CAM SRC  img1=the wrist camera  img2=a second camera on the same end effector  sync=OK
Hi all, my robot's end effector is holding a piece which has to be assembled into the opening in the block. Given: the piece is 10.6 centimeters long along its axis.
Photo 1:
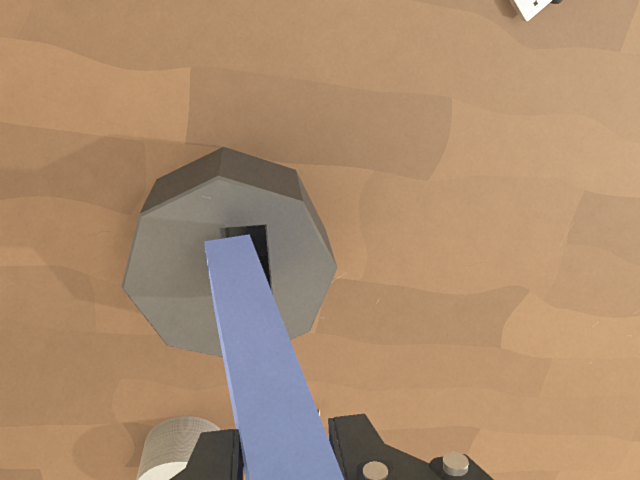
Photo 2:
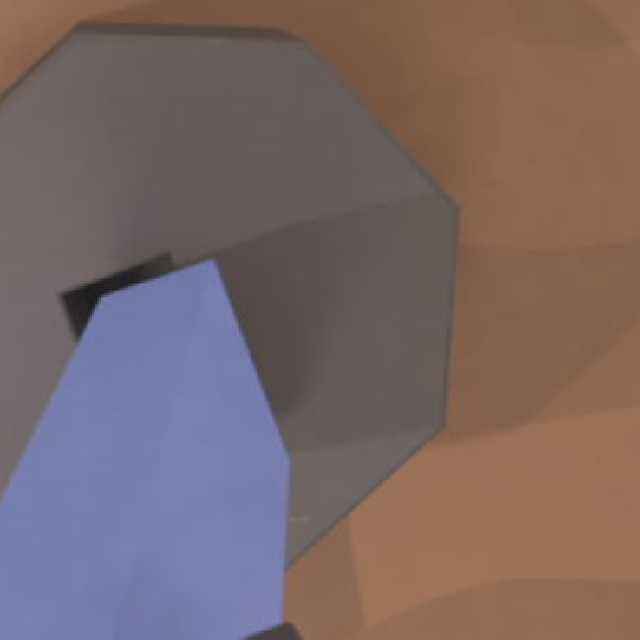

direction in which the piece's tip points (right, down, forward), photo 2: [0.09, -0.22, 0.97]
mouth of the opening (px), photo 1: (247, 262)
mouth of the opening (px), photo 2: (153, 373)

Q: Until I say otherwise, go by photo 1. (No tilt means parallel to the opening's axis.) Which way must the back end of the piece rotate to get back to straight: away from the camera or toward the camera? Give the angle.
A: Away from the camera, 2°

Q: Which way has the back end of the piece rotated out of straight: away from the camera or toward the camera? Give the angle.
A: Toward the camera, 2°
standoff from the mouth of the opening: 8.4 mm
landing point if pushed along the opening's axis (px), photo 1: (232, 263)
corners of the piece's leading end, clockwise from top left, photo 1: (204, 241), (249, 234), (256, 304), (214, 312)
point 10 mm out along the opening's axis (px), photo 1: (247, 276)
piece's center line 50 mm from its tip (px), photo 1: (255, 362)
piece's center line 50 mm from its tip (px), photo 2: (153, 560)
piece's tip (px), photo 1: (231, 274)
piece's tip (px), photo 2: (196, 379)
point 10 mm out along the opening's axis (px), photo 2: (156, 395)
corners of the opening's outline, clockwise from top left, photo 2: (60, 295), (170, 254), (244, 448), (137, 489)
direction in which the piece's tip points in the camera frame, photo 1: [-0.28, -0.42, 0.86]
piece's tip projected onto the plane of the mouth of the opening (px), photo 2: (192, 361)

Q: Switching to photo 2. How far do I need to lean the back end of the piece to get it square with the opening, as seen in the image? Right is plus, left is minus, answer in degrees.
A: 9°

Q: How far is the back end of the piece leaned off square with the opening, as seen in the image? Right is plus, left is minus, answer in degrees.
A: -9°
